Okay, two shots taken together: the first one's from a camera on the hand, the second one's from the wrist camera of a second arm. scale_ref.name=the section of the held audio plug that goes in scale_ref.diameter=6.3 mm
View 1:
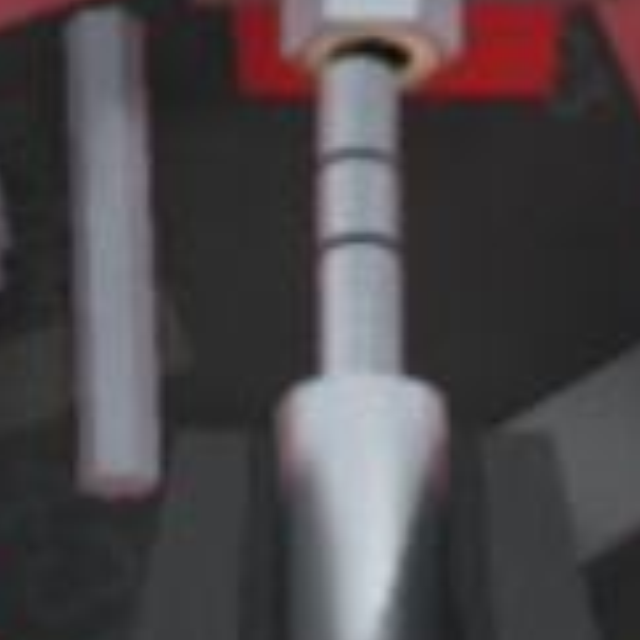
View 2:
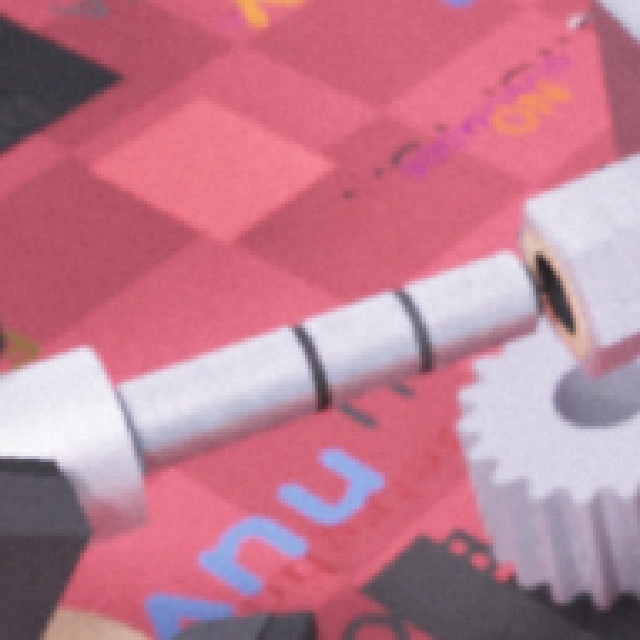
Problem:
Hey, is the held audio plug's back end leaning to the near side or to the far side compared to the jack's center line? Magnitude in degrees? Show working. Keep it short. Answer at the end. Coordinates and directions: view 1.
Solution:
If it were straight, the held audio plug would be seen about 63° from end-on
It's seen about 56° from end-on
Its back end leans 63 - 56 = 7° to the near side, so its tip points to the far side
Answer: 7° to the near side
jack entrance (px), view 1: (370, 57)
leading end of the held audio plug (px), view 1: (356, 71)
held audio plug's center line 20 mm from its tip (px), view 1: (360, 292)
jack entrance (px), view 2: (556, 293)
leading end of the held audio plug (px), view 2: (531, 289)
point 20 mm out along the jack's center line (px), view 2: (295, 410)
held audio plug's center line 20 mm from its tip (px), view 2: (264, 384)
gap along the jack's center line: 1.4 mm
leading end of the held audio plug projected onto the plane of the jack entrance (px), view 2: (548, 281)
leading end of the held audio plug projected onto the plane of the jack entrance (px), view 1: (356, 55)
